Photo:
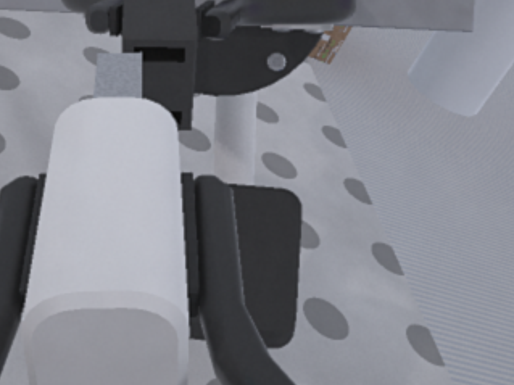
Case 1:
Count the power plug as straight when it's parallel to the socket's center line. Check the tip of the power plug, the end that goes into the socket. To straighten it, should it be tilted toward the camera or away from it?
Toward the camera
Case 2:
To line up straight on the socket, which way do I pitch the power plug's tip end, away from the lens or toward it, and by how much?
Toward the lens, 5°
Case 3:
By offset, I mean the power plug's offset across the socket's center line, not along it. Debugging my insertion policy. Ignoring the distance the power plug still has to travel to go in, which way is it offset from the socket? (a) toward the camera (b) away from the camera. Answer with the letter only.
a
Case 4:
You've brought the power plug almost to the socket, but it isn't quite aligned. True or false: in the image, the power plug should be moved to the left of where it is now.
False
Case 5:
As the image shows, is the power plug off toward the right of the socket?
No
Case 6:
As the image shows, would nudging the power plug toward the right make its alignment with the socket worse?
No
